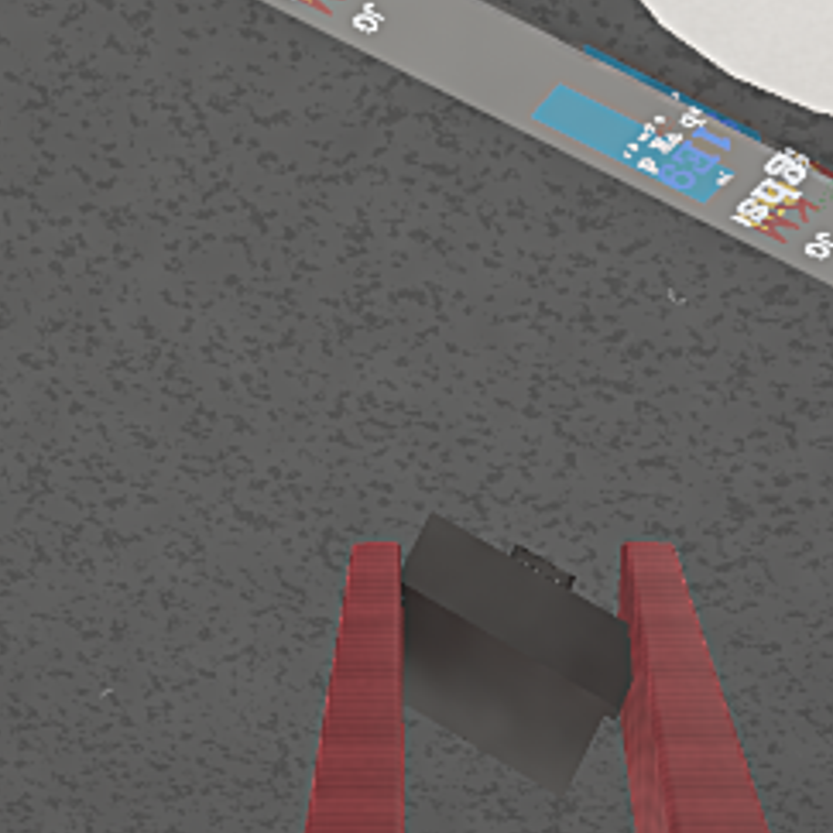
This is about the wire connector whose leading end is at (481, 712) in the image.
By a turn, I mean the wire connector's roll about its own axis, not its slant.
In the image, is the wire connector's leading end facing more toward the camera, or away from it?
away
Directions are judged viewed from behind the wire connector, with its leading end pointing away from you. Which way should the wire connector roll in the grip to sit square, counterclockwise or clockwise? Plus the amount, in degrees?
28 degrees counterclockwise
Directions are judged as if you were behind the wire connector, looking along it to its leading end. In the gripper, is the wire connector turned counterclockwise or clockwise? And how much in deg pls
28 degrees clockwise
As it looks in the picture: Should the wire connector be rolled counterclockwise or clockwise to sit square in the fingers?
counterclockwise
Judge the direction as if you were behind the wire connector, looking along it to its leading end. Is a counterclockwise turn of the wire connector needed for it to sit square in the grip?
yes
